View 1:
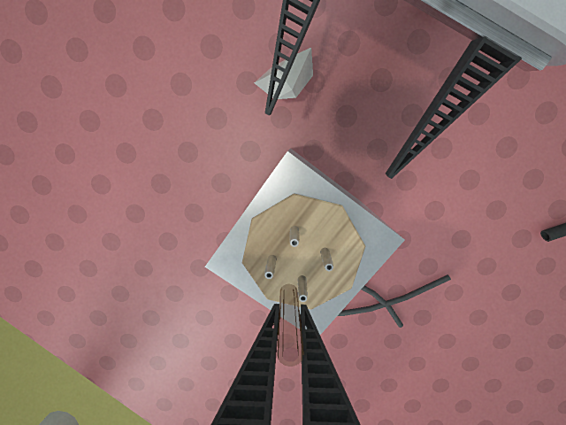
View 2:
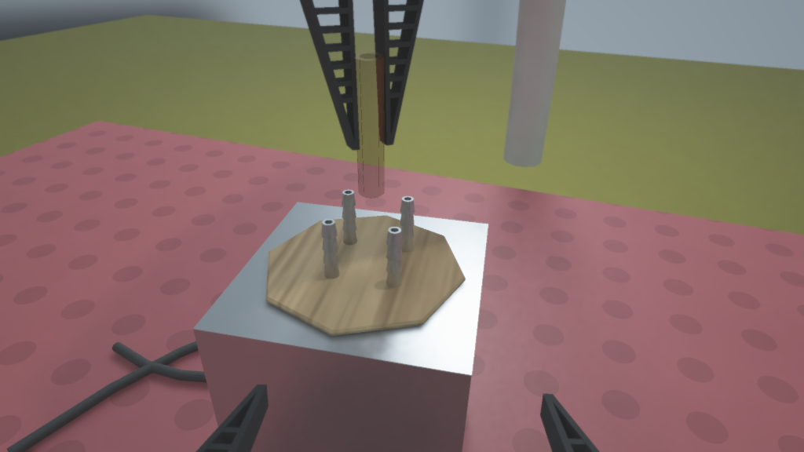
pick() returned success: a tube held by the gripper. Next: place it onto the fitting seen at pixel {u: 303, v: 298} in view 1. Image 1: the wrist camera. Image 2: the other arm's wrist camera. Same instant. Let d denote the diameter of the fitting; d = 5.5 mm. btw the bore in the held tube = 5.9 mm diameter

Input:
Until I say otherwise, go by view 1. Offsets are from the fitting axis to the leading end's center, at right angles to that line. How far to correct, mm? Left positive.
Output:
-8 mm

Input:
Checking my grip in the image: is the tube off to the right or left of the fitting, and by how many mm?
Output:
Left, 8 mm

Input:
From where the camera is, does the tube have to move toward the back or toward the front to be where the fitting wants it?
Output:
back

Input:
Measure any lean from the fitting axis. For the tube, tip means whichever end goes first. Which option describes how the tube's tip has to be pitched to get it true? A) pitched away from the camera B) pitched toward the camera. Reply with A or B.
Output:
B

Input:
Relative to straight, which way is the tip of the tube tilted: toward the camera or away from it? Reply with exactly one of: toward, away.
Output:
away

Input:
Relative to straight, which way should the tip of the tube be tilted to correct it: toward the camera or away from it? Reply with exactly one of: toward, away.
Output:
toward

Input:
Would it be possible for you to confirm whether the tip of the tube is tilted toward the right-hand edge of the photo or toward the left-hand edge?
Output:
It is tilted toward the left-hand edge.

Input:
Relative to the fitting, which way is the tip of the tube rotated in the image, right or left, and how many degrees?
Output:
Left, 2 degrees
